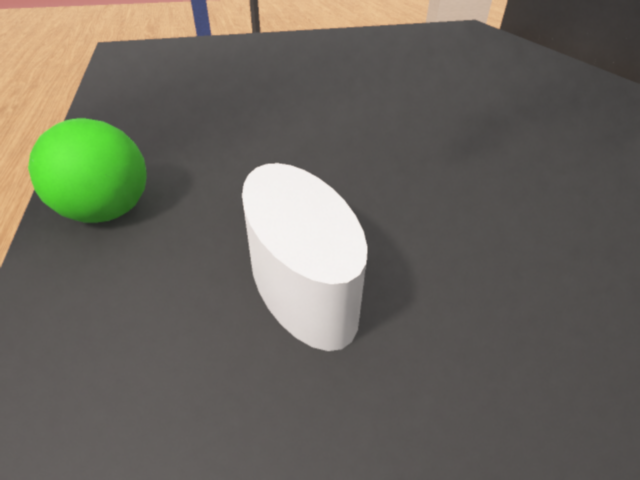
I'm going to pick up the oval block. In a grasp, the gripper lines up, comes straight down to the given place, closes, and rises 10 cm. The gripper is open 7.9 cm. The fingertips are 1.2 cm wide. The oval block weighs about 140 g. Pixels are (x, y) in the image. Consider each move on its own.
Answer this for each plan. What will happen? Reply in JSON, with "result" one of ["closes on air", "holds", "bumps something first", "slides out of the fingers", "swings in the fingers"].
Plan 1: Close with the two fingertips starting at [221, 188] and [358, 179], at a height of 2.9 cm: {"result": "slides out of the fingers"}
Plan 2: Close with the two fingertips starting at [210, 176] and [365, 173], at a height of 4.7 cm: {"result": "closes on air"}
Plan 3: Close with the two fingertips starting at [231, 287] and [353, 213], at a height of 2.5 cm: {"result": "holds"}
